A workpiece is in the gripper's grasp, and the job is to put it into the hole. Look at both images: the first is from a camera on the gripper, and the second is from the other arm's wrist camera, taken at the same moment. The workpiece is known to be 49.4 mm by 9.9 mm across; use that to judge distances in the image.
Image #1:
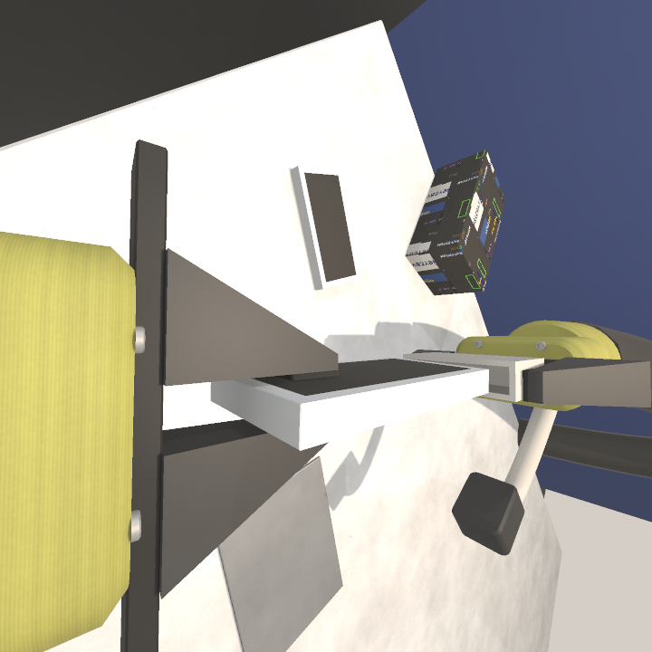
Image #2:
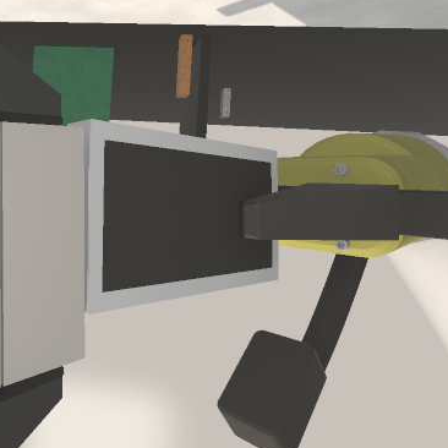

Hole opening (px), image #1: (450, 374)
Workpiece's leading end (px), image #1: (434, 372)
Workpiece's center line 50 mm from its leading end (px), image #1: (363, 383)
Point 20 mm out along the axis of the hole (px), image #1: (425, 377)
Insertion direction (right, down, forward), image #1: [0.79, 0.02, 0.61]
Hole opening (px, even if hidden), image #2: (63, 238)
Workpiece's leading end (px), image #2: (76, 214)
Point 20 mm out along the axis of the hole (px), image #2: (119, 231)
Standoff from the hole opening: 0.5 cm
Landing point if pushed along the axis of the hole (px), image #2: (62, 215)
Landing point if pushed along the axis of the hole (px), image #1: (439, 372)
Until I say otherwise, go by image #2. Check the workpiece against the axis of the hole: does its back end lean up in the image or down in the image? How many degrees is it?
Down, 4 degrees
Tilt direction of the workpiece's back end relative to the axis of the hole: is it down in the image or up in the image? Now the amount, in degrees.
Down, 4 degrees
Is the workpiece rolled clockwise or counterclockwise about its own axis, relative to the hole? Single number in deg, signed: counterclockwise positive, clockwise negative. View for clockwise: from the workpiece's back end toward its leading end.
-3
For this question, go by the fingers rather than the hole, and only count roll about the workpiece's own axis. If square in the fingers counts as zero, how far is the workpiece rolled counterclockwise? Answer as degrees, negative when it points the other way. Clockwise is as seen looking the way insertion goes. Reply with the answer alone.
-3
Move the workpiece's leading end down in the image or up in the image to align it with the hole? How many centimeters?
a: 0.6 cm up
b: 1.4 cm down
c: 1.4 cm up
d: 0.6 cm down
d
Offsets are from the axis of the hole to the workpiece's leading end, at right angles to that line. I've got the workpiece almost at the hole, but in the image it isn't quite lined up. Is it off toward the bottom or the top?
top
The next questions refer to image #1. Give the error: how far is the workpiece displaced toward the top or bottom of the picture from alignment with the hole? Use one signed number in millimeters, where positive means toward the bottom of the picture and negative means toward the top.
-2 mm
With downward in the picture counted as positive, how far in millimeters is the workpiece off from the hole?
-2 mm
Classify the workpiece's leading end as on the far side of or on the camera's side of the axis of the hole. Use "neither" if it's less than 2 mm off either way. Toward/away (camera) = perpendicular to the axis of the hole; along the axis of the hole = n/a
Far side
